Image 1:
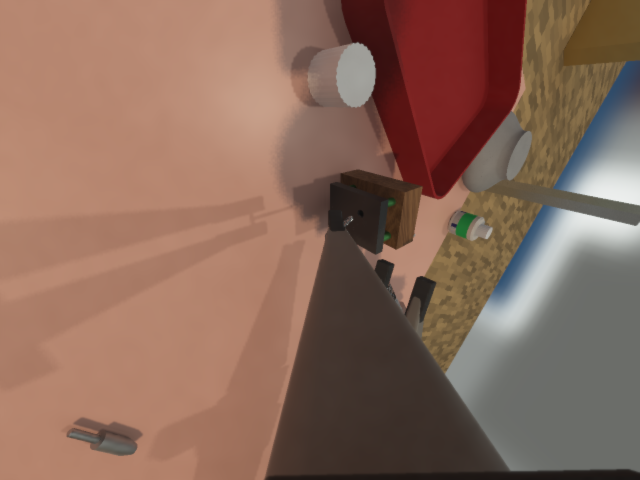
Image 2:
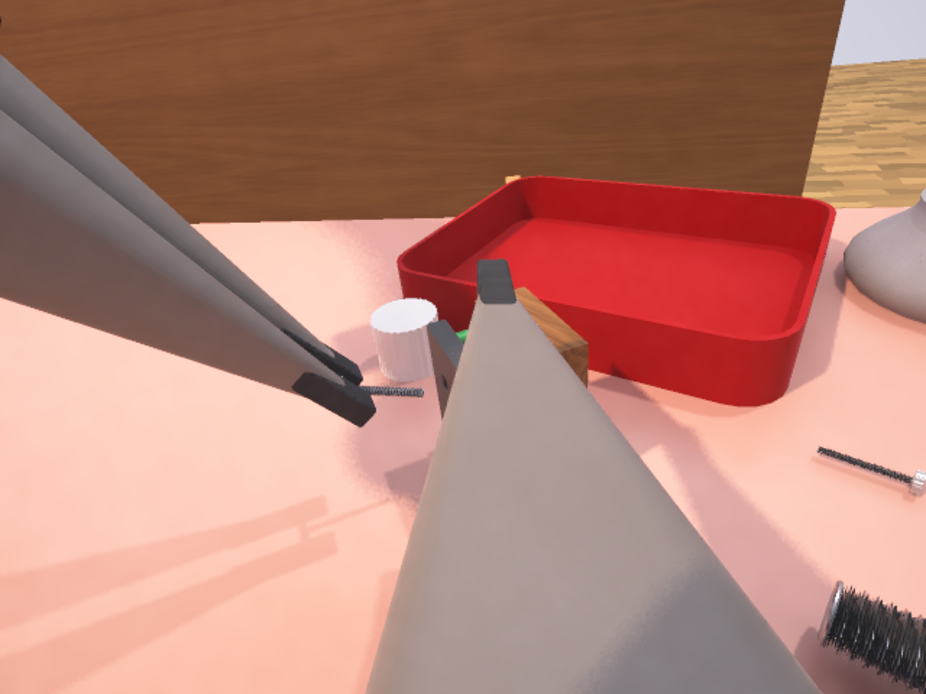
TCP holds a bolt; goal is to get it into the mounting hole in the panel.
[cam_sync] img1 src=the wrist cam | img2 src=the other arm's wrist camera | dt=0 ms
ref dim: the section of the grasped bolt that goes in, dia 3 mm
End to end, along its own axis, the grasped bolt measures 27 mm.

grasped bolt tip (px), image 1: [350, 218]
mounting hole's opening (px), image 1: [360, 213]
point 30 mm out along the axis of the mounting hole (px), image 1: [321, 227]
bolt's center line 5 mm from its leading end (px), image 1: [347, 221]
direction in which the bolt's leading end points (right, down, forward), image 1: [0.48, -0.44, 0.76]
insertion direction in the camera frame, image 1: [0.80, -0.31, 0.52]
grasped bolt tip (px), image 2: [422, 393]
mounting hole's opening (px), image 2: [444, 382]
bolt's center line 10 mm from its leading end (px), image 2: [391, 391]
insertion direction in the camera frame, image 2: [0.93, -0.28, 0.24]
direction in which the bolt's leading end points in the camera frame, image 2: [0.89, 0.08, 0.45]
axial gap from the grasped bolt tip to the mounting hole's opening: 7.6 mm
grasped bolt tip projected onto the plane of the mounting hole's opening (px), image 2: [446, 385]
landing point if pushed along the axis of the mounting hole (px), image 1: [359, 214]

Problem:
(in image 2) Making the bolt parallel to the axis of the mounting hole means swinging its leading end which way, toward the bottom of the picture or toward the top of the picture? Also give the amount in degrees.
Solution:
up, 19°

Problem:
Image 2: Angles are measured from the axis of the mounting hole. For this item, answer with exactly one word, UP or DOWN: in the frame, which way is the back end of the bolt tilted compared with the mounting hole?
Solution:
UP

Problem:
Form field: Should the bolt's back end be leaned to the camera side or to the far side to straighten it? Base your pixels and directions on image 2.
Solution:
The back end should be leaned 16° to the far side.

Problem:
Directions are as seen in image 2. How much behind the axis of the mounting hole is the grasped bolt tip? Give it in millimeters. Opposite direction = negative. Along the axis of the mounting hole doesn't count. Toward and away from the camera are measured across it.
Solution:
-0.3

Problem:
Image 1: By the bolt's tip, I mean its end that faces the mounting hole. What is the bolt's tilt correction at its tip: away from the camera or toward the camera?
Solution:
The tip needs 21° toward the camera.

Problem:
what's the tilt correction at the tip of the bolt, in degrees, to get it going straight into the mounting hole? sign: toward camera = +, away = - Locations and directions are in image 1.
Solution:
+21°
